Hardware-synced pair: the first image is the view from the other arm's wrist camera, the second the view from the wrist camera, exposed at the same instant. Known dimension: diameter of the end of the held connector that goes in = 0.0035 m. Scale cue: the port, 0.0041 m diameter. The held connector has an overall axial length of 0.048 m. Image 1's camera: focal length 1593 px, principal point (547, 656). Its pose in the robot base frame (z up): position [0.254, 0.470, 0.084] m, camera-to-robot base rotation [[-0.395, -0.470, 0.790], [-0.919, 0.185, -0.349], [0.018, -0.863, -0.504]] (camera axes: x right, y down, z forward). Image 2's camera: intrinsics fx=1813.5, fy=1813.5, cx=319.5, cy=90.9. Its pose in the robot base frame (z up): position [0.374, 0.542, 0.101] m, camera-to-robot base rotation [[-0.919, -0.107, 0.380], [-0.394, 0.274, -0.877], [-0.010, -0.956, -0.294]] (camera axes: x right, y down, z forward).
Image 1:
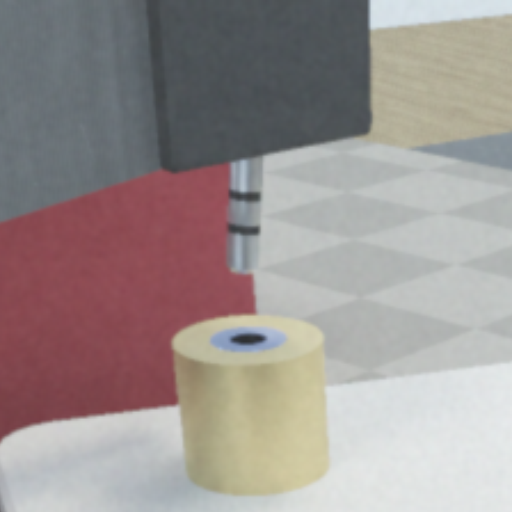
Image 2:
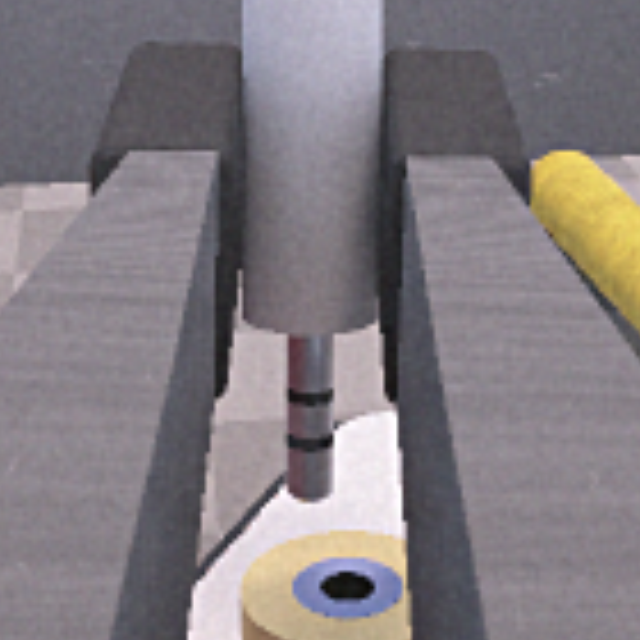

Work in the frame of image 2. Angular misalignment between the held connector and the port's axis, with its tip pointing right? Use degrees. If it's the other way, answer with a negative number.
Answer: -1
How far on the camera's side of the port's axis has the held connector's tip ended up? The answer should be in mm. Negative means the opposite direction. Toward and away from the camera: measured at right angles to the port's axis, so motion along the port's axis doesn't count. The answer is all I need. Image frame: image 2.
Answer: -2
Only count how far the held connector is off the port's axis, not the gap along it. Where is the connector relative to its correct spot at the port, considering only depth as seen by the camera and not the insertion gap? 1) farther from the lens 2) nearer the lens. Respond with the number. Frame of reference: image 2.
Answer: 1
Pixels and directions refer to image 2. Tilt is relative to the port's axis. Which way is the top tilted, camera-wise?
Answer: Away from the camera.
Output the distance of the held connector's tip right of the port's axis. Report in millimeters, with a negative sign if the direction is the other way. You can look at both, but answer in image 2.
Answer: -3
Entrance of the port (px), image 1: (248, 339)
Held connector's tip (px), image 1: (242, 271)
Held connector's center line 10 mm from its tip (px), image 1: (245, 176)
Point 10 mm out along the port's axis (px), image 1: (241, 248)
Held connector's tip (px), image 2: (309, 496)
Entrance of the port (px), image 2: (347, 587)
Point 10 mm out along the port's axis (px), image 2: (347, 467)
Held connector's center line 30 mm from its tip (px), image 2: (311, 100)
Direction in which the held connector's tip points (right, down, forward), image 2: [0.00, 0.99, 0.16]
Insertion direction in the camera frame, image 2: [0.01, 0.96, 0.29]
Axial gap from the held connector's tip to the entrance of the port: 7 mm
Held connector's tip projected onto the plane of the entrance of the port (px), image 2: (310, 573)
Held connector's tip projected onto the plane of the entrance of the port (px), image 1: (246, 329)
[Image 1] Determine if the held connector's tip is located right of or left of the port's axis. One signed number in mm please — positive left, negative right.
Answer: 0
